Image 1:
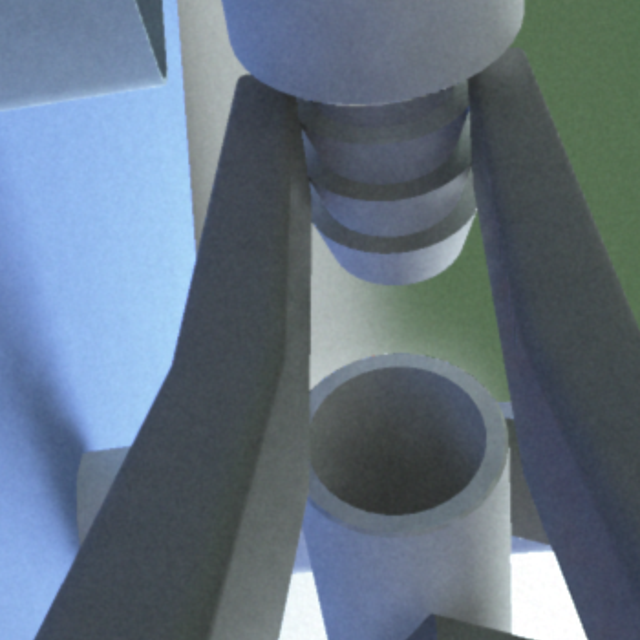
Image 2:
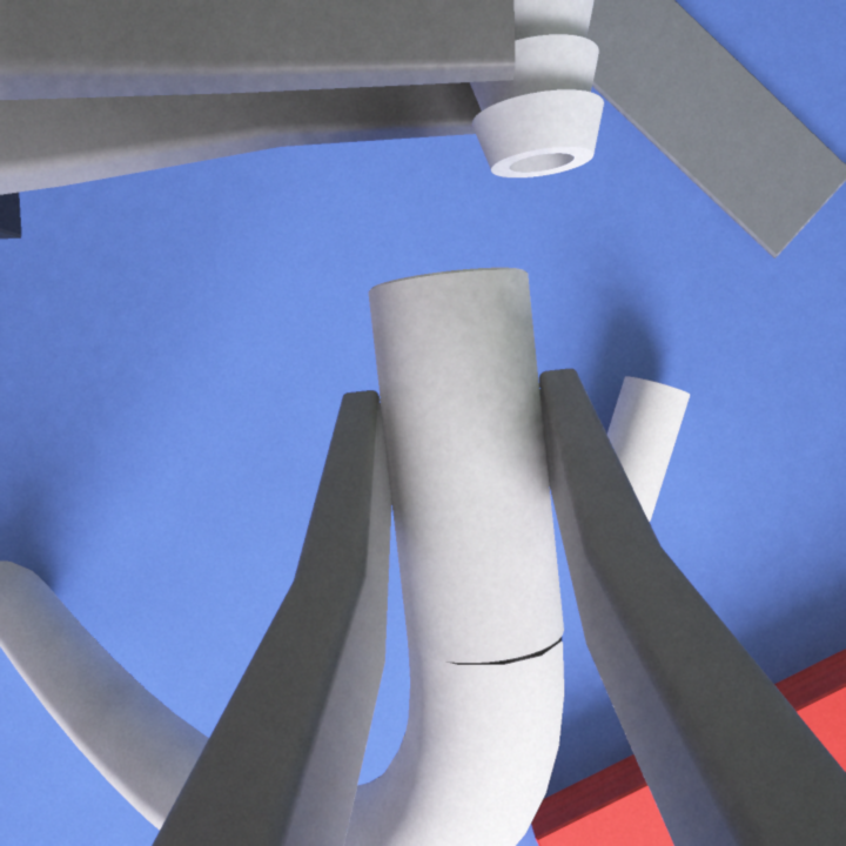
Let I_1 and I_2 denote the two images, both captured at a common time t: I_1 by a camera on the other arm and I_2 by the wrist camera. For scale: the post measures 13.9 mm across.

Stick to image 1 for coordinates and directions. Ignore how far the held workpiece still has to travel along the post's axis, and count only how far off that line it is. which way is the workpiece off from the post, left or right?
left
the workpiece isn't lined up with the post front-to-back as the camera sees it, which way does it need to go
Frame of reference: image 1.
back, away from the camera
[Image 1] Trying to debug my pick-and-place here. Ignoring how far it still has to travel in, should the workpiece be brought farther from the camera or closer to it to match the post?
Farther
